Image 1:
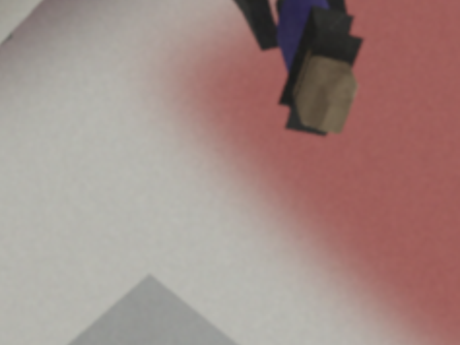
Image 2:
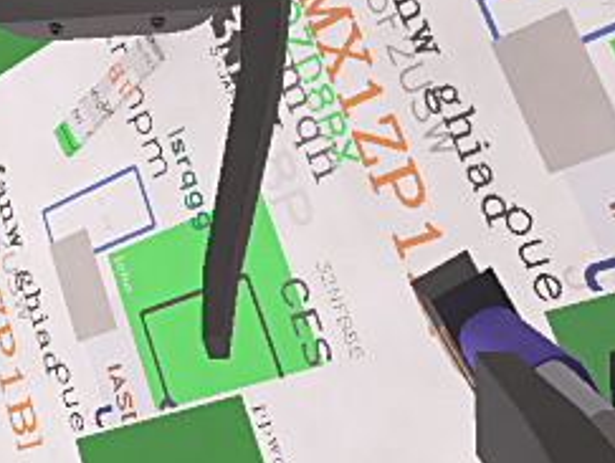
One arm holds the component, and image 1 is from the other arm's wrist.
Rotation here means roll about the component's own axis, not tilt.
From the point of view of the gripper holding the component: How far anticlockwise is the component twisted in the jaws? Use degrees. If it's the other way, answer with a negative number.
30
